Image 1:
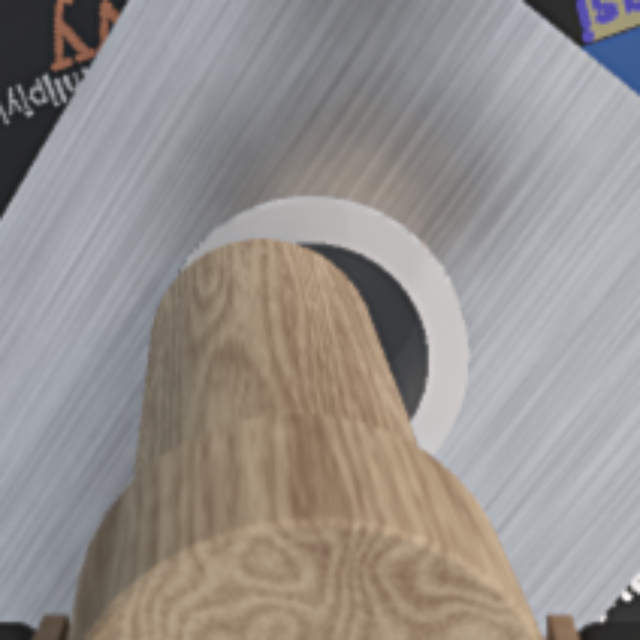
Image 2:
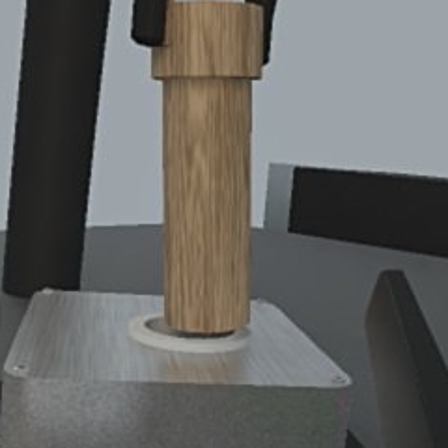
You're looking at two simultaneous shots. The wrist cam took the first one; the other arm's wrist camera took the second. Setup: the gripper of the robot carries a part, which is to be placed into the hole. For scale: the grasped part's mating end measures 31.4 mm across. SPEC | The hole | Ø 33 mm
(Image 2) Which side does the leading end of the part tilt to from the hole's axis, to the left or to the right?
Right

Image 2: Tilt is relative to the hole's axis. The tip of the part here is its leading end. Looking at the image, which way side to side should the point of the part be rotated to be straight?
Left

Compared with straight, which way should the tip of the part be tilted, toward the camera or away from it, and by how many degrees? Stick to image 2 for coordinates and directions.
Toward the camera, 3°

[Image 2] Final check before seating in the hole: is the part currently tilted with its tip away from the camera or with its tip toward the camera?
It is tilted with its tip 3° away from the camera.

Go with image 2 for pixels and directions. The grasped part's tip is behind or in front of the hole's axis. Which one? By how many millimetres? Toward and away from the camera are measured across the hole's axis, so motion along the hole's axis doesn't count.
Behind, 3.5 mm

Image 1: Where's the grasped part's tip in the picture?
(263, 353)

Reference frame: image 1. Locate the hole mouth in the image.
(312, 362)

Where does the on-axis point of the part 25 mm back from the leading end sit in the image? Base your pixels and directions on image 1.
(269, 408)

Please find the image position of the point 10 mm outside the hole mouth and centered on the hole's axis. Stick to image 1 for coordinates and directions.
(310, 381)

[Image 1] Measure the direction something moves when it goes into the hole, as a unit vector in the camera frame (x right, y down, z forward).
[0.00, -0.45, 0.89]

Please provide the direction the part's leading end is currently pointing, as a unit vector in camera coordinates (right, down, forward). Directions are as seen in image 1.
[-0.10, -0.47, 0.88]

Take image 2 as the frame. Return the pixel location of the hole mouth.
(189, 326)

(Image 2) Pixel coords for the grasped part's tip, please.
(207, 320)

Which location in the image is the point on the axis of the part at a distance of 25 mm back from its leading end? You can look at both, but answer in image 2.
(207, 252)

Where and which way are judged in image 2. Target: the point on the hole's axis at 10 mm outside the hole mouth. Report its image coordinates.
(192, 299)

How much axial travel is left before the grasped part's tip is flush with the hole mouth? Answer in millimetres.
2.2 mm

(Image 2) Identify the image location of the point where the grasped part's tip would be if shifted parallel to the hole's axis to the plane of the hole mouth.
(206, 325)

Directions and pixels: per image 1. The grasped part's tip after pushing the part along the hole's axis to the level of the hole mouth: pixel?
(264, 349)

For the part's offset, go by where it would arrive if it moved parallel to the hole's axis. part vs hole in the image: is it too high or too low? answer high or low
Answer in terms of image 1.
high

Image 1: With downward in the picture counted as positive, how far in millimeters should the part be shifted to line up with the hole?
+1.8 mm

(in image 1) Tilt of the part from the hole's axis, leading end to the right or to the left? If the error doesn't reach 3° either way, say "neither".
Left
